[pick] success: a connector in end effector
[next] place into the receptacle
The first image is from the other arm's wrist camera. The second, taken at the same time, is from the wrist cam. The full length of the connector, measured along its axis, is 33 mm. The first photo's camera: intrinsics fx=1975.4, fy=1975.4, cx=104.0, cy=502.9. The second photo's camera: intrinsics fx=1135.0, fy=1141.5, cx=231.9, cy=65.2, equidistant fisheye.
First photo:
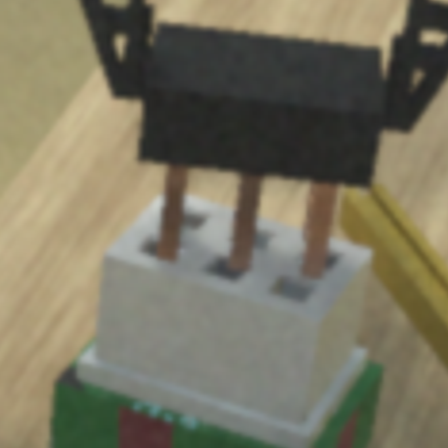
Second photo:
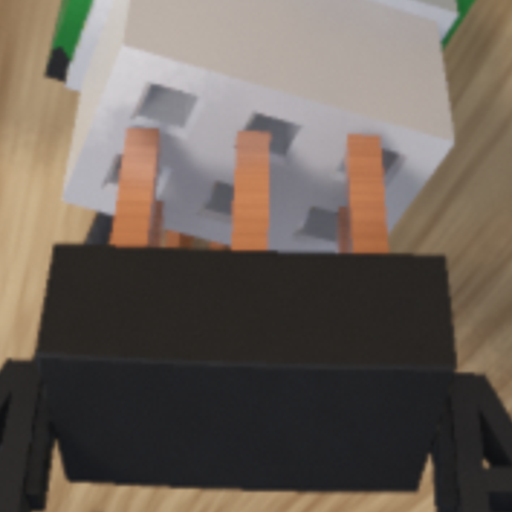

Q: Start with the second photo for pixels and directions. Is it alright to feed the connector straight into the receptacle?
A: No. Twist the connector 20° clockwise, as seen from its back end. Then slide it straight in.
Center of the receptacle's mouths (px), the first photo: (239, 252)
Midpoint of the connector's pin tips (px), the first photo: (241, 246)
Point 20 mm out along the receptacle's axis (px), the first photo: (255, 144)
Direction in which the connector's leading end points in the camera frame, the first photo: [-0.08, 0.79, 0.61]
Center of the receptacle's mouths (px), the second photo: (251, 173)
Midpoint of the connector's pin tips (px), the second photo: (251, 179)
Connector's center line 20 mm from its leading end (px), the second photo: (247, 326)
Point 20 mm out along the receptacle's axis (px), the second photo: (246, 318)
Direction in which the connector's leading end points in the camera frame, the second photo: [0.03, -0.68, 0.74]
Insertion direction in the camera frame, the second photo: [0.03, -0.68, 0.74]
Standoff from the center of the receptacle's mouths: 0.11 cm
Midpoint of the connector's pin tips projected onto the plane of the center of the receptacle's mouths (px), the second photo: (252, 172)
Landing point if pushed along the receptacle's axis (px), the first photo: (240, 251)
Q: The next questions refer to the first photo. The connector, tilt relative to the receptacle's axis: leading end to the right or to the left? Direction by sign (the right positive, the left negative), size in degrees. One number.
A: 0
